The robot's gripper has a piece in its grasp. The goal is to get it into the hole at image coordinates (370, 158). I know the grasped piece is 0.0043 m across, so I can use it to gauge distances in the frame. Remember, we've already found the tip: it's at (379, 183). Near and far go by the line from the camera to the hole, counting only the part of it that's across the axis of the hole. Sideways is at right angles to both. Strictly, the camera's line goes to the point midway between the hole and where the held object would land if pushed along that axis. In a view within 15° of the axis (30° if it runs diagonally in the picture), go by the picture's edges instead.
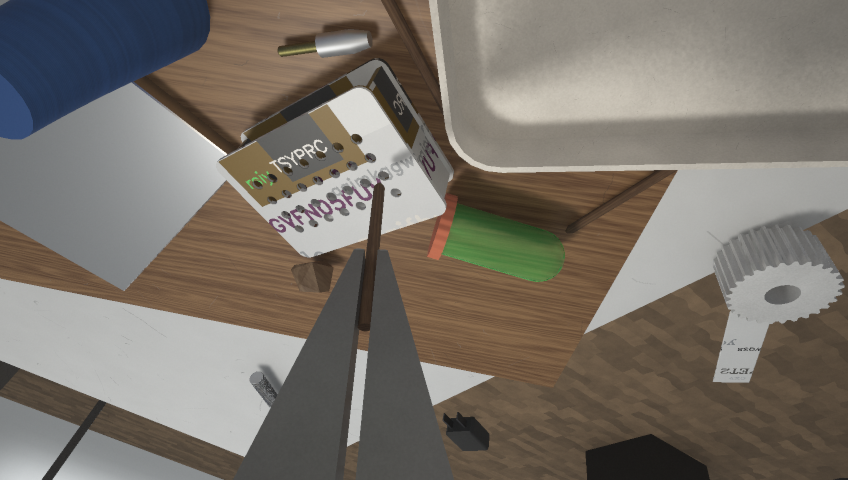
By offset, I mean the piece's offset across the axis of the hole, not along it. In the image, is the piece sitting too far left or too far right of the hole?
Right
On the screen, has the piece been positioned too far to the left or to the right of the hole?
It has been positioned too far to the right.
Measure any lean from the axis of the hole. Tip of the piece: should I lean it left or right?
Right.
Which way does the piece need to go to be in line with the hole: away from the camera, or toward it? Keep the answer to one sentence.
It needs to go toward the camera.
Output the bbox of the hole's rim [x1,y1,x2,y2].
[364, 153, 376, 163]
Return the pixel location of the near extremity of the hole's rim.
(372, 153)
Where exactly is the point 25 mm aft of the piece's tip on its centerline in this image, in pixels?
(375, 229)
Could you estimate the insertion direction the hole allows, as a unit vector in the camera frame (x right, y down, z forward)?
[0.18, -0.69, 0.70]
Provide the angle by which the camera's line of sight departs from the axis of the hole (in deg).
38
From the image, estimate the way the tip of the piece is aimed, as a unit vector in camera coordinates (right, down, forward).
[0.00, -0.73, 0.69]
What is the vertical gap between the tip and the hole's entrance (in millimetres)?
9.7
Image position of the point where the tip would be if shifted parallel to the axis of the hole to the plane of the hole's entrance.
(385, 169)
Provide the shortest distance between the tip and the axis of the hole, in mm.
7.5
